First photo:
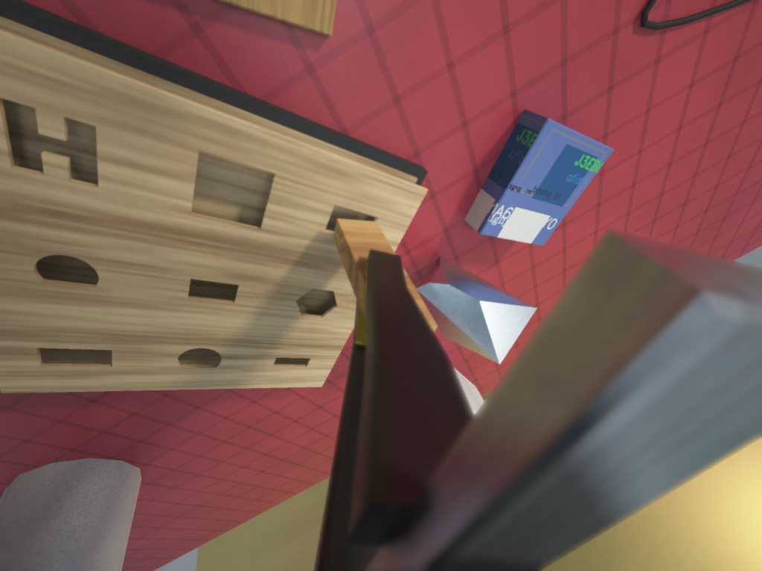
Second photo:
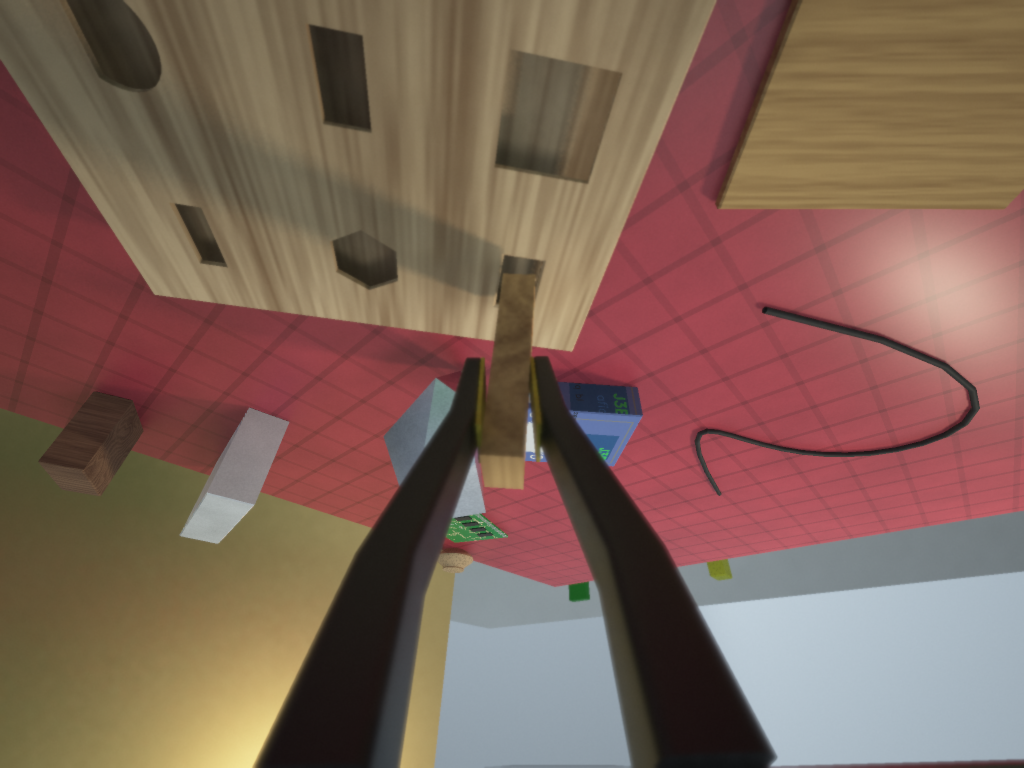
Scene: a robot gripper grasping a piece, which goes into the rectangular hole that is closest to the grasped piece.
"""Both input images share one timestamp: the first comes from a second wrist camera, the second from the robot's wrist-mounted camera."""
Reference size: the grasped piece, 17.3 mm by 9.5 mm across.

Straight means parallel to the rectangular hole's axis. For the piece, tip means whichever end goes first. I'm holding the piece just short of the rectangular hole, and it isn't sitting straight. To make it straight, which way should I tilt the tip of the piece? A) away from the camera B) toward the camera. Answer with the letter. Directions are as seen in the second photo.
A
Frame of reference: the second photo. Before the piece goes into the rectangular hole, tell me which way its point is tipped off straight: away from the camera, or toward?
Toward
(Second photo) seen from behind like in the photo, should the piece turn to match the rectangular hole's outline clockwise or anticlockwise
clockwise
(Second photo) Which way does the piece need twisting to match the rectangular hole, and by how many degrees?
Clockwise, 10°
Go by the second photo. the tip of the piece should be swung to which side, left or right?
left
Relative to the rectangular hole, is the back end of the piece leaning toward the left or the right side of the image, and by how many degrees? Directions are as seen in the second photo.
Toward the left side, 2 degrees
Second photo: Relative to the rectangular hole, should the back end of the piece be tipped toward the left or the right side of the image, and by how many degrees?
Toward the right side, 2 degrees
